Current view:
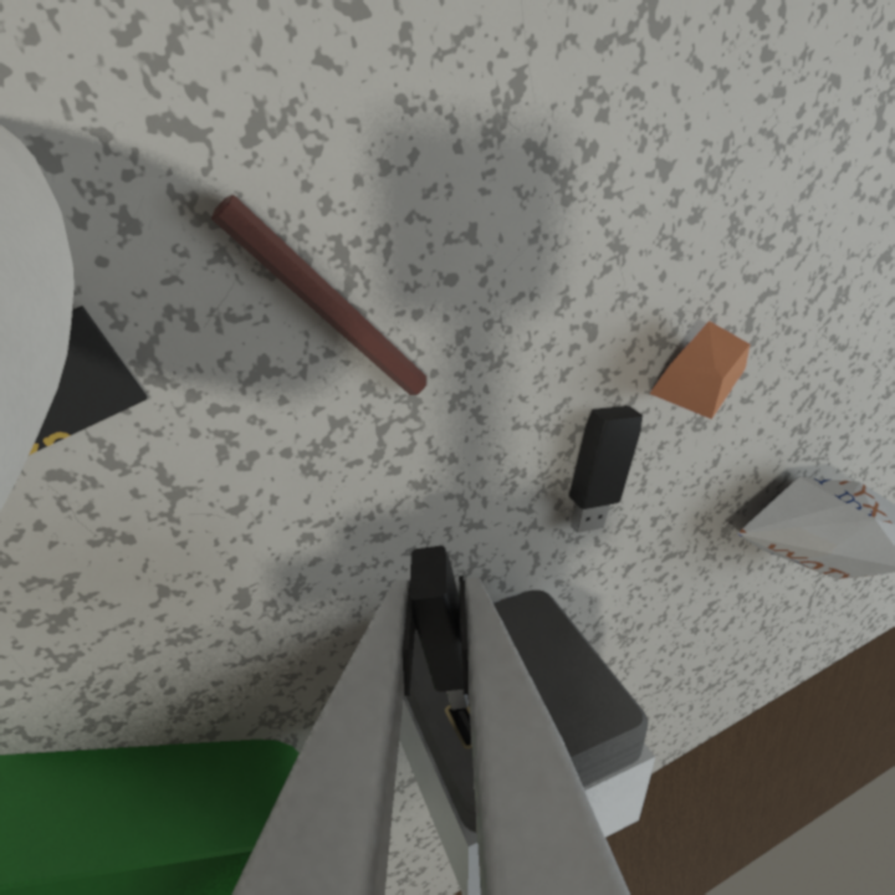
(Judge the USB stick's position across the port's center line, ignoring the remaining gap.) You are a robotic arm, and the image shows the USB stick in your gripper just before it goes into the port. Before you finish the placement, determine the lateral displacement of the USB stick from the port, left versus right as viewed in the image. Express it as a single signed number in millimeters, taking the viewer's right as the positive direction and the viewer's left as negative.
-1.6 mm

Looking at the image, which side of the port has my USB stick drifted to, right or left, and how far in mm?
Left, 1.6 mm

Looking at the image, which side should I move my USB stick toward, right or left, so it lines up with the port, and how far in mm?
Right, 1.6 mm

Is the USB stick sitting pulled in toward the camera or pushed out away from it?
Pushed out away from the camera, 2.9 mm.

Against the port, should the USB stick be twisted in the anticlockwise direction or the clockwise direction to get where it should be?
anticlockwise

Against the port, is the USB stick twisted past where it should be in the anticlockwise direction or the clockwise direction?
clockwise

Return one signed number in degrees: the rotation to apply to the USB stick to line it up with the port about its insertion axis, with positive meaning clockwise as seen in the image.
-23

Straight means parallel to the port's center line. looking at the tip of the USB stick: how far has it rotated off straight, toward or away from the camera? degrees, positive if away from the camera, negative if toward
+3°

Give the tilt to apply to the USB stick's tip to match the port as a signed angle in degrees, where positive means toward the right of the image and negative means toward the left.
-9°
